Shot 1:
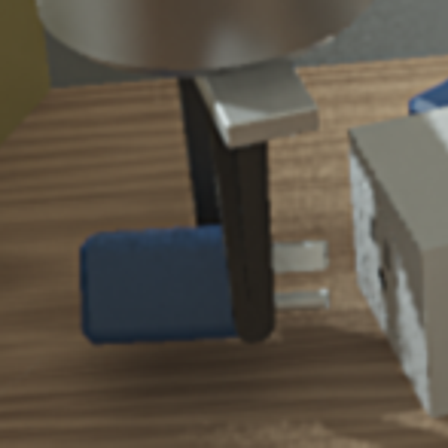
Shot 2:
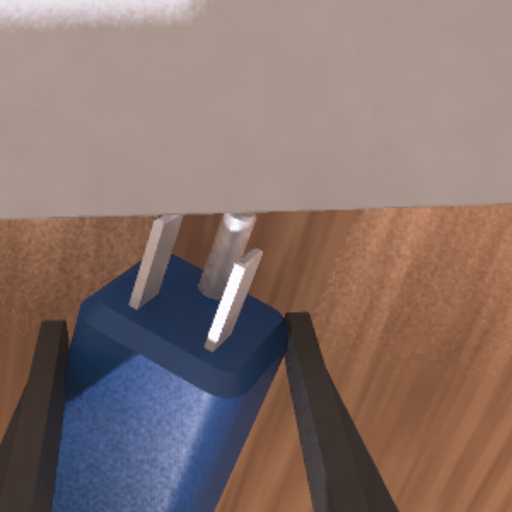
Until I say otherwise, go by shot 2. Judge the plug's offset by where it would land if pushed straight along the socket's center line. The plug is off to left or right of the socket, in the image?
Right
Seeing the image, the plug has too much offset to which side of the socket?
The right
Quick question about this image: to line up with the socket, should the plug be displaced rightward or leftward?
It should be displaced leftward.
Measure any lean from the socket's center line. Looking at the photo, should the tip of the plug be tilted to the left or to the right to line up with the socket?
To the left.
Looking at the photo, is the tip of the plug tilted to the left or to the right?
To the right.
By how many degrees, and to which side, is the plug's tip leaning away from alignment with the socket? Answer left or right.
17 degrees, right
